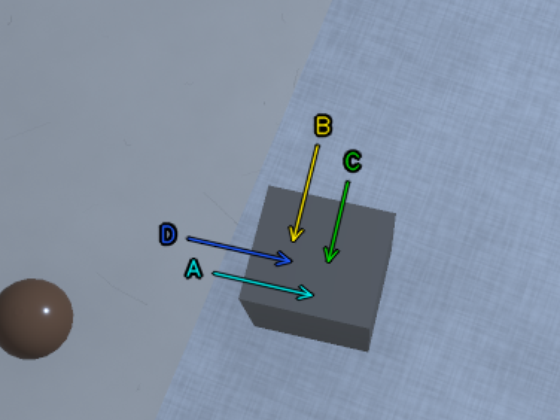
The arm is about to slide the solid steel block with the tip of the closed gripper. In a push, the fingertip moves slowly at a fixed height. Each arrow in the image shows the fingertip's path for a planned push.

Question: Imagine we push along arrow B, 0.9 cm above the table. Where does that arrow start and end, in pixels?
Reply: From (317, 145) to (293, 240)

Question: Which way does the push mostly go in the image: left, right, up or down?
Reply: down

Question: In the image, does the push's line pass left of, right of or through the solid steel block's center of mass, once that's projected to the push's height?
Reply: Left of it

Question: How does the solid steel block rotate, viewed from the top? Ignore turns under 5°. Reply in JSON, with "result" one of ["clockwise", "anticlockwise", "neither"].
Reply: {"result": "anticlockwise"}
